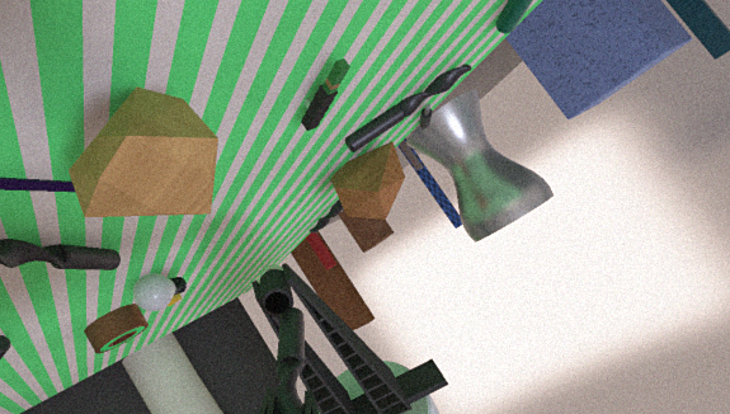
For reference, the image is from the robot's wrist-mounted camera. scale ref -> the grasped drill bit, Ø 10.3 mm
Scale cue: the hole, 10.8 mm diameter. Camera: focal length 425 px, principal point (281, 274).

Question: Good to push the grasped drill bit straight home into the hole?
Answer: Not yet. Swing the grasped drill bit's back end 7° right, pivoting on its leading end. Move the grasped drill bit 5.5 mm left and 7.4 mm to the near side. Then push it straight in.
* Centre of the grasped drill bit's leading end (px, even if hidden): (292, 316)
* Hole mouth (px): (277, 303)
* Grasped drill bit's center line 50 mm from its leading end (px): (289, 389)
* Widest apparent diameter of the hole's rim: 25 px
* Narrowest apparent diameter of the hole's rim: 22 px
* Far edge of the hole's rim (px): (279, 313)
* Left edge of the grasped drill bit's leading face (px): (283, 317)
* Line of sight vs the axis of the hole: 27°
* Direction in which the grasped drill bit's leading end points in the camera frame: [0.04, -0.39, 0.92]
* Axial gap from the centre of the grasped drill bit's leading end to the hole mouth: 0.6 mm
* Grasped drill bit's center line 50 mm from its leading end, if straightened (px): (307, 389)
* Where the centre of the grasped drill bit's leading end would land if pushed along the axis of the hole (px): (292, 315)
